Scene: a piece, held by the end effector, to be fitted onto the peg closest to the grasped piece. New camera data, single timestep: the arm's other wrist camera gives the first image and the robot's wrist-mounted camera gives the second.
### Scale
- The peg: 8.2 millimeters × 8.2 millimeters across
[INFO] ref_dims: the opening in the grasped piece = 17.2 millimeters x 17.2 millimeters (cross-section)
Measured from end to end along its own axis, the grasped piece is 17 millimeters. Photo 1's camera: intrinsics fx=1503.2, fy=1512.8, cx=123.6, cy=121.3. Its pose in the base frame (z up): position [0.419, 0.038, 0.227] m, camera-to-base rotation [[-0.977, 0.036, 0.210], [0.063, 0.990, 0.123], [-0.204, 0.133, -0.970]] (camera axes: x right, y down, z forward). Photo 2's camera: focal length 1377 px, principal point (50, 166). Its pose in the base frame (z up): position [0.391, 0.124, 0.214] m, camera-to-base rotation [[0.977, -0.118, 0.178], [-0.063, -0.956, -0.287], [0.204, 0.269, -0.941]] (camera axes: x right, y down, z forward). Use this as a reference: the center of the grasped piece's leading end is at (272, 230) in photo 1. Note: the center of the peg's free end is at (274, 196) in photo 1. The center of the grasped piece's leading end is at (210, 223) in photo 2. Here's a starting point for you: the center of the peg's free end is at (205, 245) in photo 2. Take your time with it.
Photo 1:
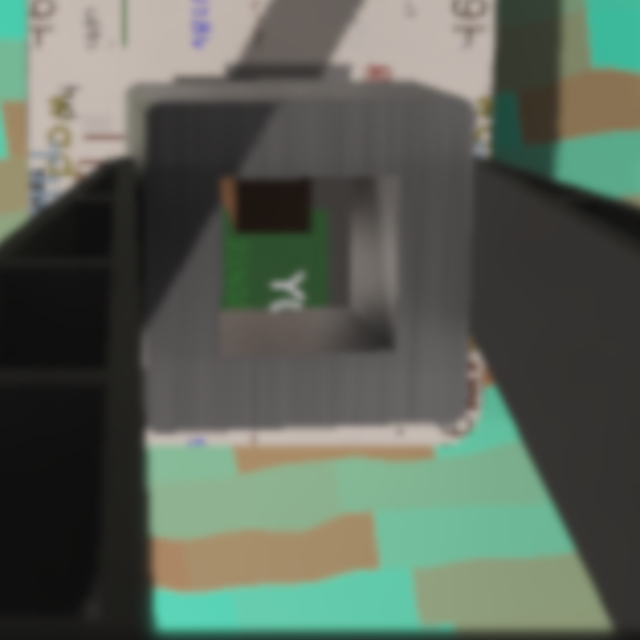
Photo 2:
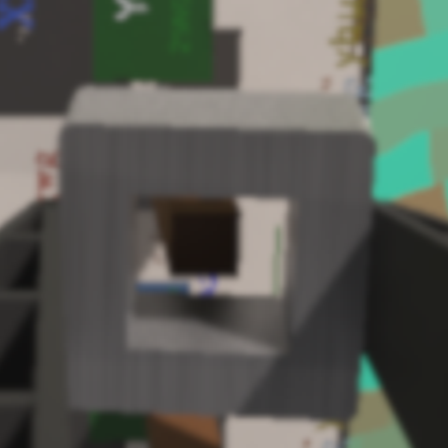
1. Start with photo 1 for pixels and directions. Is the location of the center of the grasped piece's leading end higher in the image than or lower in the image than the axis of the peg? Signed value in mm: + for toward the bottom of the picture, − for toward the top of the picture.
3.3
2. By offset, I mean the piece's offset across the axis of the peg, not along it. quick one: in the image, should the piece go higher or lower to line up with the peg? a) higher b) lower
a
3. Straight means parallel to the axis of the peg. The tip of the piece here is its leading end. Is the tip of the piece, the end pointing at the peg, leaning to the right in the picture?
No
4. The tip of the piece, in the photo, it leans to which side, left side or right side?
left
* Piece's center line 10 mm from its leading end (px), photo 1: (293, 250)
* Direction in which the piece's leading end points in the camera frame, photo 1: [-0.11, -0.13, 0.99]
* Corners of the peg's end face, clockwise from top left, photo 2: (171, 212), (241, 212), (239, 278), (169, 278)
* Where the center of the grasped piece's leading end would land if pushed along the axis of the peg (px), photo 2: (209, 218)
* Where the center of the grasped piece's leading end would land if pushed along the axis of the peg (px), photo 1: (270, 226)
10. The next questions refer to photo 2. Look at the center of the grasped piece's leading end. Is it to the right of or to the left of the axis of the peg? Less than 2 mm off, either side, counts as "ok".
ok
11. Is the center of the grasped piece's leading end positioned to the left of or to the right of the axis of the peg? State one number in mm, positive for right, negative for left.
1.4
